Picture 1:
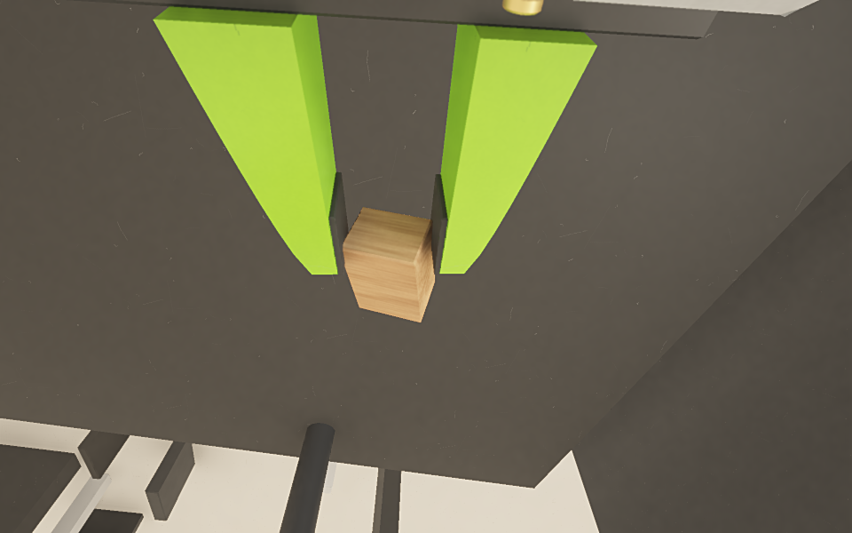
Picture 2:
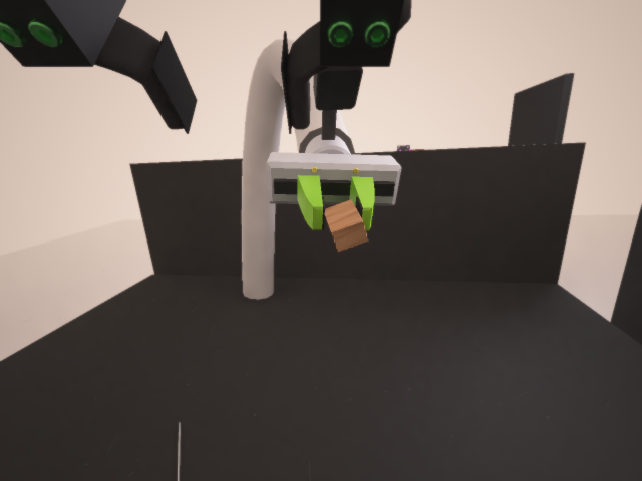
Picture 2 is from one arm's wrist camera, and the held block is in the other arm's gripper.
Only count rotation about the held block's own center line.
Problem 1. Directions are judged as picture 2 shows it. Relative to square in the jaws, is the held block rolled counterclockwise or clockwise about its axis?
counterclockwise

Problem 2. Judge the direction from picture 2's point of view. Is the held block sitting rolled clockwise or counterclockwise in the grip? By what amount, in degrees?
20 degrees counterclockwise
